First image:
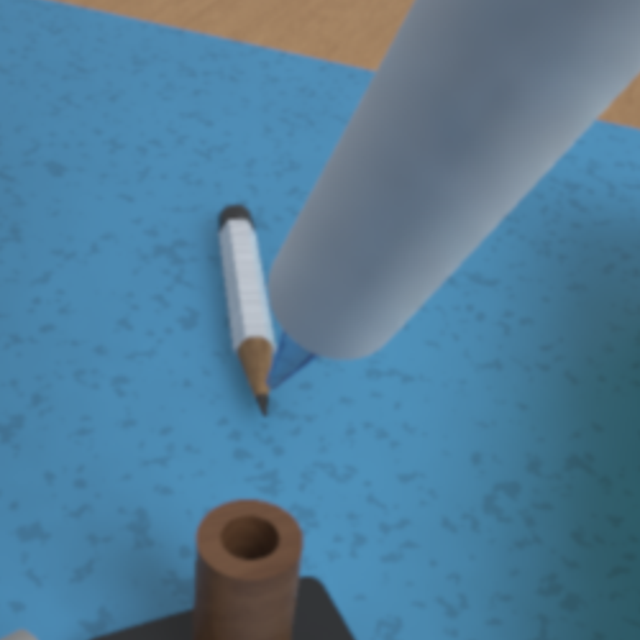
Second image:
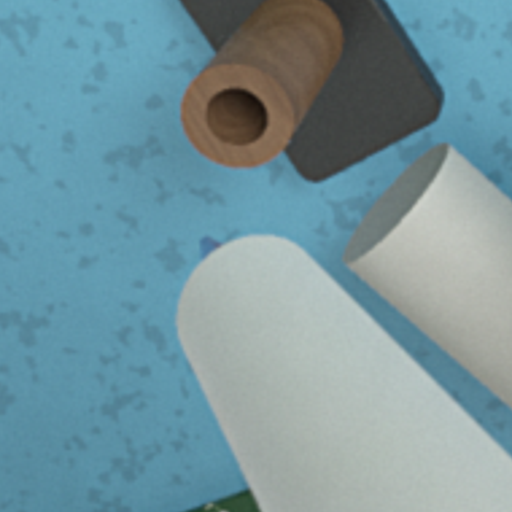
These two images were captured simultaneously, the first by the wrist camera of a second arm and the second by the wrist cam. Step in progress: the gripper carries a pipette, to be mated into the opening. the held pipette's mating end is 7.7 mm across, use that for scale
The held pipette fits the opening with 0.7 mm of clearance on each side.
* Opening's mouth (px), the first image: (250,537)
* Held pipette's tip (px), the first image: (272,382)
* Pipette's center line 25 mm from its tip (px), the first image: (333,297)
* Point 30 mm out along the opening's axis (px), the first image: (262,384)
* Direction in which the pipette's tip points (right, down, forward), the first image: [-0.27, 0.31, 0.91]
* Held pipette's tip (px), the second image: (206,242)
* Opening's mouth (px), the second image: (236,116)
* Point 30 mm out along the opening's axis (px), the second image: (158,223)
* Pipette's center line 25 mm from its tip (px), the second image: (250,305)
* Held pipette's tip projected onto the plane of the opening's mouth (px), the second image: (293,106)
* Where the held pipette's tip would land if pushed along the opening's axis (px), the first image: (254,581)
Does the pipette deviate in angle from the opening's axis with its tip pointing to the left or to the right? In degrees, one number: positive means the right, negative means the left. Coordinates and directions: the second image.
-29
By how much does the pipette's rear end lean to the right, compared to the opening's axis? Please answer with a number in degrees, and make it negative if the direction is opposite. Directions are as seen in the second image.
+29
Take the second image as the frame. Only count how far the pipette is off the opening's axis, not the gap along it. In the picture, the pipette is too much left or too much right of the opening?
Too much right
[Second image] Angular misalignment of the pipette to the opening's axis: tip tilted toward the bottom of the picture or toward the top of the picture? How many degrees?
14 degrees down
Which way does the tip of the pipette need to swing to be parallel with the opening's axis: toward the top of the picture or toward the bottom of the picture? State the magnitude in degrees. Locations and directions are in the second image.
14 degrees up
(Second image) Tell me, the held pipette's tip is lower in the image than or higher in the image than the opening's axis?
Higher
